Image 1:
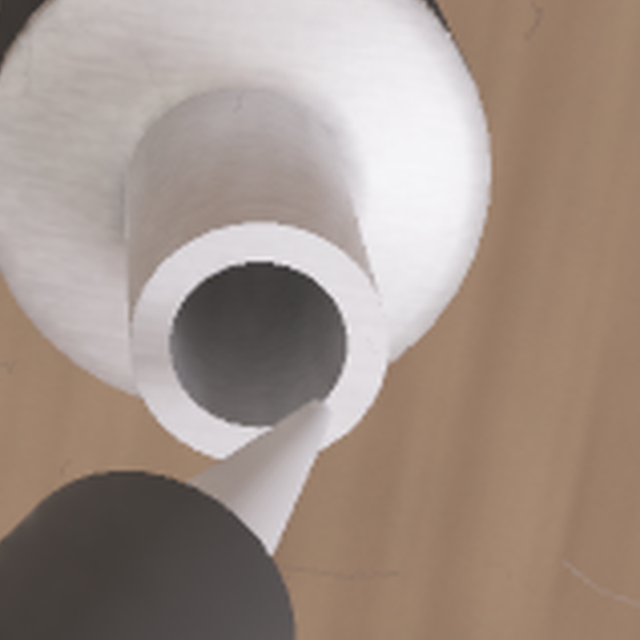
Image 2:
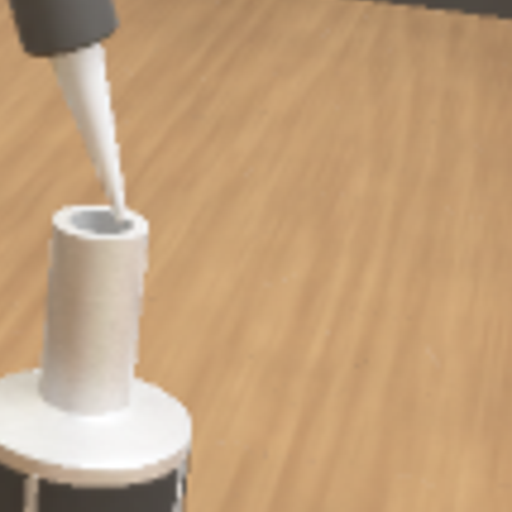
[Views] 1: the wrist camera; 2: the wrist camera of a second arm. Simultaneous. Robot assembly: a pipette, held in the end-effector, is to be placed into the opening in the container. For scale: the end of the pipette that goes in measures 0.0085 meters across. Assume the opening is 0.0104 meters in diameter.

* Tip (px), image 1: [317, 414]
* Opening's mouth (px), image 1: [258, 345]
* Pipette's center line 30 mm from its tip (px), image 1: [146, 616]
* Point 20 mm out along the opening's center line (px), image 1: [279, 478]
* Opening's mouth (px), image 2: [101, 222]
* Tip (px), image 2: [121, 219]
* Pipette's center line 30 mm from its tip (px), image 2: [70, 36]
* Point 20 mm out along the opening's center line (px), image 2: [112, 100]
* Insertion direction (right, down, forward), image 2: [-0.06, 0.94, 0.34]
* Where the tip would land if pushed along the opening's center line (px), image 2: [120, 232]
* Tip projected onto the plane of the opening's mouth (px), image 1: [315, 401]

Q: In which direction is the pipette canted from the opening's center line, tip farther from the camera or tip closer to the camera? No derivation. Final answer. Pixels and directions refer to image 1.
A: Farther

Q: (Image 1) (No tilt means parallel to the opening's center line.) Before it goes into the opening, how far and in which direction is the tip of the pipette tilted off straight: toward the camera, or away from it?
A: 5° away from the camera

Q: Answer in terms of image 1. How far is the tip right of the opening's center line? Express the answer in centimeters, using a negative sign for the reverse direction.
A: 0.27

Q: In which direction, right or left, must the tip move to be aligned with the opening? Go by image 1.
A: Left

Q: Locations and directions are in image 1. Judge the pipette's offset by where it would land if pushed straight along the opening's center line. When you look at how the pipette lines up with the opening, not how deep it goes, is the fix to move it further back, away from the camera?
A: No

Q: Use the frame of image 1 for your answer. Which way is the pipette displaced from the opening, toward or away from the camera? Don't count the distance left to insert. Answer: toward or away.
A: away

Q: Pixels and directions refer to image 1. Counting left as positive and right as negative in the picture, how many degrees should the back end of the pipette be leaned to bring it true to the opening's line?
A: -20°

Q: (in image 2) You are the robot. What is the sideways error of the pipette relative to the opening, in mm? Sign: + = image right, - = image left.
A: +3.2 mm

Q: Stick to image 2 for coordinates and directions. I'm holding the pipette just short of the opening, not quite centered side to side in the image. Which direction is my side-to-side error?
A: Rightward.

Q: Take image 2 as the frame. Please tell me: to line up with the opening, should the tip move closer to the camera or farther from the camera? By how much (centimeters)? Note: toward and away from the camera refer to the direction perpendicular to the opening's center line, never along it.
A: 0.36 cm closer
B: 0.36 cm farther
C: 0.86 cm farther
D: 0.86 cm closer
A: B
